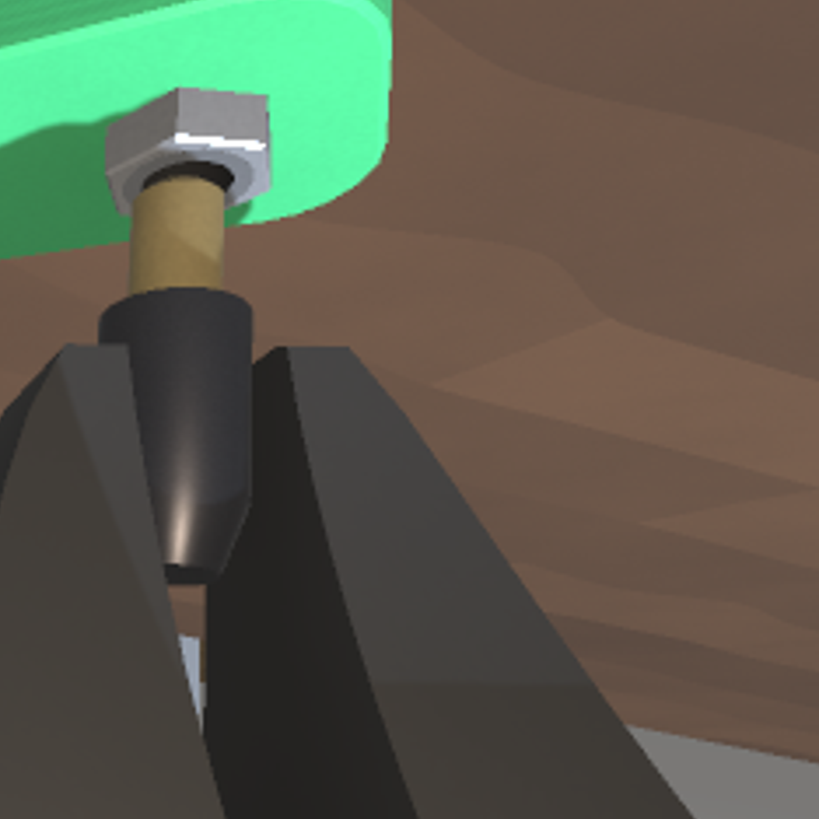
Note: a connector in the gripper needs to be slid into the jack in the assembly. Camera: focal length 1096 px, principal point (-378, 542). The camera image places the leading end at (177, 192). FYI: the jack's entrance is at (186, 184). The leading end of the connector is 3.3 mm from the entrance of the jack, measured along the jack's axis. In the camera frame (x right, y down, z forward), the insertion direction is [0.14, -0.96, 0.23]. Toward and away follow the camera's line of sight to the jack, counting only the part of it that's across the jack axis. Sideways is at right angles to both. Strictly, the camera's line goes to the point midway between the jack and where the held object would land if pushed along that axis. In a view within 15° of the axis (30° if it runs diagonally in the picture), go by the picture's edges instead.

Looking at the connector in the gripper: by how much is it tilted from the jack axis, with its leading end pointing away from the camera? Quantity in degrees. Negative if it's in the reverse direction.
0

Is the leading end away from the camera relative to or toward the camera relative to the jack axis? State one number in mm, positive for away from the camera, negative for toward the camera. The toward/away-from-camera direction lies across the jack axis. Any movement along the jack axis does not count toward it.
-4.0

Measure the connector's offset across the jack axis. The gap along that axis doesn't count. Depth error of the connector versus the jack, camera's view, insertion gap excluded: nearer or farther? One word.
nearer

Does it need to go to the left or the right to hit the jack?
right

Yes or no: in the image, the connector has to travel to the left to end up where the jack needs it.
No

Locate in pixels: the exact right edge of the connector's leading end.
(210, 188)

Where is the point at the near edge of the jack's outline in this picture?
(187, 160)

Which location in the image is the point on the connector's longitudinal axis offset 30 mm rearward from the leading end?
(169, 475)

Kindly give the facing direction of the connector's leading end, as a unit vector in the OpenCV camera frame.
[0.14, -0.96, 0.23]

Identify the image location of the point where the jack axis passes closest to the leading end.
(186, 212)

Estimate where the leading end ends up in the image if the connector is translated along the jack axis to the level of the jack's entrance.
(178, 163)
